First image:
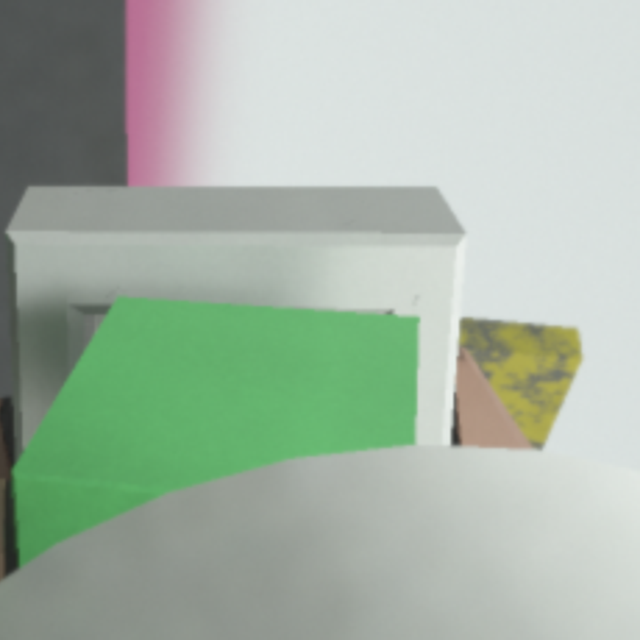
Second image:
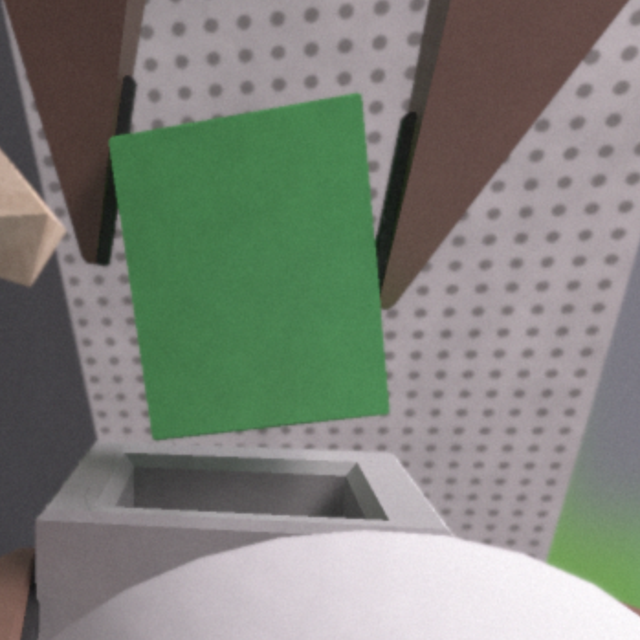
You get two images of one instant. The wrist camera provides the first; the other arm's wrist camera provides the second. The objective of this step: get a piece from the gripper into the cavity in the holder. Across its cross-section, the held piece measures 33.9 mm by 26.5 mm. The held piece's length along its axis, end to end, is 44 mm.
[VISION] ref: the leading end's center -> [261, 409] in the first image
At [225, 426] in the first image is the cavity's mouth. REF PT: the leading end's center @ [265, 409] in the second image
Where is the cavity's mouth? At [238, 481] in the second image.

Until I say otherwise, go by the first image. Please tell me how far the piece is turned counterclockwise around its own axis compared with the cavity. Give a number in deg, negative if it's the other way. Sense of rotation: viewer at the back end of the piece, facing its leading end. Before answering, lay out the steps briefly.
Across its leading end, its midline runs from [123, 397] to [408, 422]
Matched to the cavity, that would run from [123, 397] to [408, 422]
So it's rolled about 0°
Final answer: 0
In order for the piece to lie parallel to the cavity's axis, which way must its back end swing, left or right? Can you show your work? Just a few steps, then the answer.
Leading end at [261, 409]
10 mm back along its center line: [250, 449]
If it were straight, that would be at [265, 447]
The difference has a component of 14.3 px left
At about 9.2 px/mm, that's 14.3 / 9.2 = 1.6 mm
Its back end leans asin(1.6 / 10) = 9° that way, so its leading end points right
Final answer: Right
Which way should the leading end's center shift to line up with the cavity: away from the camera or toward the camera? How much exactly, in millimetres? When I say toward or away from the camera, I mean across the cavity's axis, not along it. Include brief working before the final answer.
The first image: leading end at [261, 409], cavity at [225, 426]
The second image: leading end at [265, 409], cavity at [238, 481]
Let g be the gap along the axis, d the offset away from the first image's camera, and s the offset to the right in the first image
s ≈ 4.4 mm
In the first image it looks -1.9 mm out along the axis: 0.43 g + 0.9 d - 0.03 s = -1.9
In the second image it looks 11.7 mm out along the axis: 0.96 g - 0.26 d + 0.02 s = 11.7
Solving: g = 10.2 mm, d = -6.9 mm
Final answer: Away, 6.9 mm
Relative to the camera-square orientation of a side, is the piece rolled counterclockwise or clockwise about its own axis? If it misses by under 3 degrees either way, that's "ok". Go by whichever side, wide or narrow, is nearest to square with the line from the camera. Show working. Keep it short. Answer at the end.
Across its leading end, its midline runs from [123, 397] to [408, 422]
Square to the camera, that would run from [126, 371] to [403, 449]
So it's rolled about 12° counterclockwise
Final answer: Counterclockwise
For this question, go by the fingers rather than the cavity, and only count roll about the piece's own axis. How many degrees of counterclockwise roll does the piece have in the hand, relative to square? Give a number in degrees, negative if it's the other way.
0
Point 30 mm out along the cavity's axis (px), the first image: [229, 549]
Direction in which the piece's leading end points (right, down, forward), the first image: [0.29, -0.35, 0.89]
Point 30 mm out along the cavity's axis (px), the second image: [245, 285]
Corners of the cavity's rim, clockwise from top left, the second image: [134, 455], [346, 464], [371, 515], [110, 502]
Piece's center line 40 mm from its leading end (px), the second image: [235, 150]
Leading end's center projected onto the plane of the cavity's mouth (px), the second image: [263, 471]
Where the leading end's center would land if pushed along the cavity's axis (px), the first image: [258, 375]
